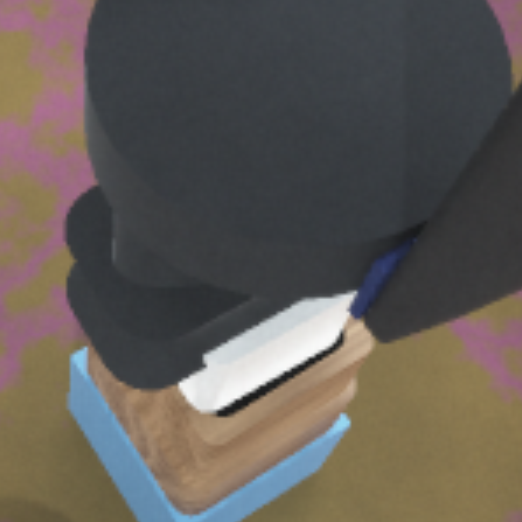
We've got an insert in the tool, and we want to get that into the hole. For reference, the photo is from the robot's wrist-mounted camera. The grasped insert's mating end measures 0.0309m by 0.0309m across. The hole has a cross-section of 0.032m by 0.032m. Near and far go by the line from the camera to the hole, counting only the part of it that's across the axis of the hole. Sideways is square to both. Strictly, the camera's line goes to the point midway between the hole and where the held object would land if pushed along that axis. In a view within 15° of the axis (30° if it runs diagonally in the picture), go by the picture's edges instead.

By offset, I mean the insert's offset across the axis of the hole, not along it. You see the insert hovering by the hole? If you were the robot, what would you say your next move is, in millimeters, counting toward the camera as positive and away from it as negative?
-5 mm
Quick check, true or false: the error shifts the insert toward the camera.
True
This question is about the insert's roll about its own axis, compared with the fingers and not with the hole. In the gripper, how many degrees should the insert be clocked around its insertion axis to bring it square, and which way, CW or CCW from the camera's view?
3° CCW
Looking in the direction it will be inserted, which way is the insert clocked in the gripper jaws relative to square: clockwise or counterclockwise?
Clockwise
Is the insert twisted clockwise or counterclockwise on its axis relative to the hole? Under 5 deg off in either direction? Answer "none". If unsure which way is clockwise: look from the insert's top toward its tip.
none
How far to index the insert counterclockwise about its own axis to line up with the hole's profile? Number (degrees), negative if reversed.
2
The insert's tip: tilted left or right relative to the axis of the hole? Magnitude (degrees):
Right, 1 deg
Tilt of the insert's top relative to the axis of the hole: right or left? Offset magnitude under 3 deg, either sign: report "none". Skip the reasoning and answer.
none
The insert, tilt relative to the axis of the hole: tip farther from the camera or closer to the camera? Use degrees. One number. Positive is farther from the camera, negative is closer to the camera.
1
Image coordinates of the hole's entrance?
[235, 312]
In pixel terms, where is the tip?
[225, 308]
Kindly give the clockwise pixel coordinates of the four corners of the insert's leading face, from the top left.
[114, 279], [246, 209], [339, 337], [200, 416]
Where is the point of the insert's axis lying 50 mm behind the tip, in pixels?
[260, 179]
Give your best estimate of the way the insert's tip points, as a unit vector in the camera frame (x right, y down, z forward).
[0.03, 0.53, 0.85]
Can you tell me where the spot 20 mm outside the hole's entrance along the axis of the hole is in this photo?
[250, 269]
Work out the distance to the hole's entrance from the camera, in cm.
23.3 cm
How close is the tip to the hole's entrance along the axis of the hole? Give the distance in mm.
11 mm
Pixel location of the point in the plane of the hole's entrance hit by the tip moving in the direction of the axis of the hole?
[217, 330]
